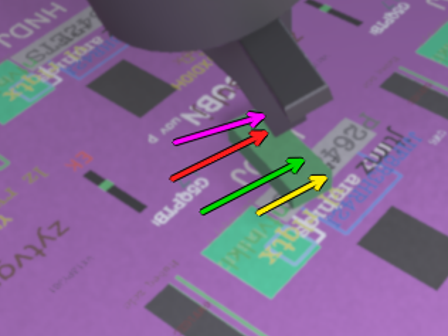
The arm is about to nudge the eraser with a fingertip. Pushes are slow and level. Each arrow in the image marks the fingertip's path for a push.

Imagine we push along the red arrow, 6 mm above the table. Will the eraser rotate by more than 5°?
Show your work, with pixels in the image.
The push goes from (172, 178) to (264, 133).
In the image, it goes mostly right.
The center of mass is at (278, 155).
The push's line passes above the center of mass.
Pushing right, above the center of mass, turns it clockwise.
Answer: Yes
